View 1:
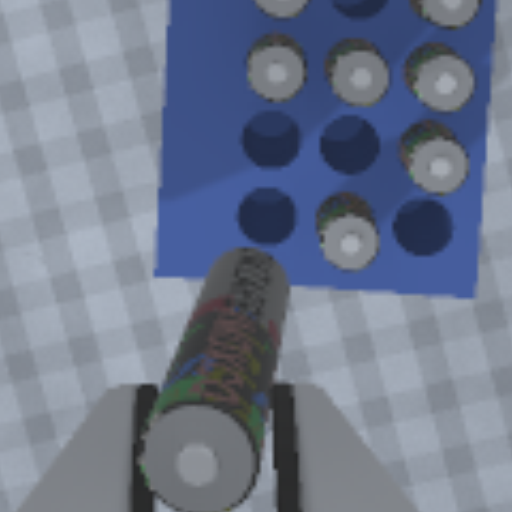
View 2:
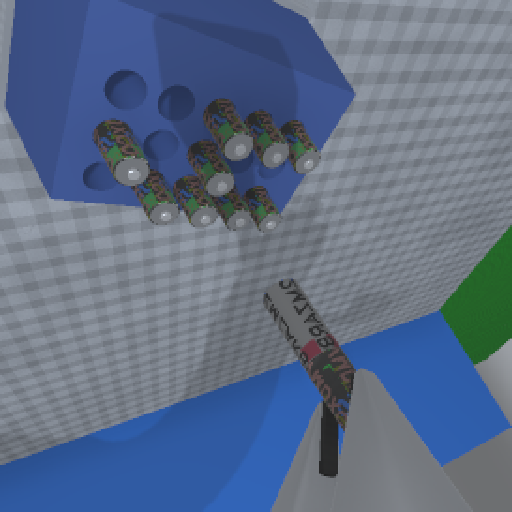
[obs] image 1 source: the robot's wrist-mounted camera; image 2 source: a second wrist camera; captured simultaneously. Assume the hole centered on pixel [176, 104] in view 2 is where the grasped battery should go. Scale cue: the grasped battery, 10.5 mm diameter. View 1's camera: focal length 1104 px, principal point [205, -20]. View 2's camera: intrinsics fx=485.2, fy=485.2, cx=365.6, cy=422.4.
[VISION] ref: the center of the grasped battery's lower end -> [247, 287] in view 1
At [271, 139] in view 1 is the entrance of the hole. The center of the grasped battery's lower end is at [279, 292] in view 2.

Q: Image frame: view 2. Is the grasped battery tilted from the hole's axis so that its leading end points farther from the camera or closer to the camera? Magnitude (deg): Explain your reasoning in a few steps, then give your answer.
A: If it were straight, the grasped battery would be seen about 63° from end-on
It's seen about 60° from end-on
Its tail end leans 63 - 60 = 3° closer to the camera, so its leading end points farther from the camera
Answer: 3° farther
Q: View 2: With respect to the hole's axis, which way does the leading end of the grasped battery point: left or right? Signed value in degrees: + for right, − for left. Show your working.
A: Leading end at [279, 292]
30 mm back along its center line: [340, 386]
If it were straight, that would be at [335, 391]
The difference has a component of 6.7 px right
At about 4.08 px/mm, that's 6.7 / 4.08 = 1.6 mm
Its tail end leans asin(1.6 / 30) = 3° that way, so its leading end points left
Answer: -3
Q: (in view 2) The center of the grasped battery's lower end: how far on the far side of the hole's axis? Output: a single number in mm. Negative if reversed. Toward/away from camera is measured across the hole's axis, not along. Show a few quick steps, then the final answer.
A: Leading end at [279, 292], hole at [176, 104]
Gap along the axis ≈ 69.5 mm
Pushed straight in, it lands at [165, 89]
Its miss has a component of 18.2 px closer to the camera
Scale that way ≈ 3.27 px/mm
Offset = 18.2 / 3.27 = 5.6 mm
Answer: -5.6
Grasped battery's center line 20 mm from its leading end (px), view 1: [229, 350]
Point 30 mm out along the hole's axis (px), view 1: [272, 177]
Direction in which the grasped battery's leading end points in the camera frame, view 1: [0.13, -0.06, 0.99]
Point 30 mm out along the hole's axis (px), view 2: [222, 184]
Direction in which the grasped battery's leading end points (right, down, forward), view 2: [-0.53, -0.82, 0.22]
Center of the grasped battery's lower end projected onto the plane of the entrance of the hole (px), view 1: [252, 163]
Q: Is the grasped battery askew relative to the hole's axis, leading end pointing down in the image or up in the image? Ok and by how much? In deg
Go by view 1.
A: 0°
